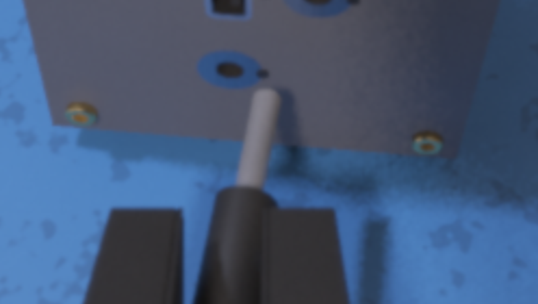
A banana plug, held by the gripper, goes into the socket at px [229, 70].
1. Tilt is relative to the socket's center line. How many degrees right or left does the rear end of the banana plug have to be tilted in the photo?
4° right.
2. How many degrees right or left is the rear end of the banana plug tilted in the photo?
4° left.
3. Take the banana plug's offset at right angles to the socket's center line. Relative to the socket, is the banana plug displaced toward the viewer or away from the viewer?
Toward the viewer
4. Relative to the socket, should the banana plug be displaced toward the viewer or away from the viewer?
Away from the viewer
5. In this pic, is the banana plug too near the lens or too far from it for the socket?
Too near
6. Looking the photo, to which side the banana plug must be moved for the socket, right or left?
Left
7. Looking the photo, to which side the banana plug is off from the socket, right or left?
Right
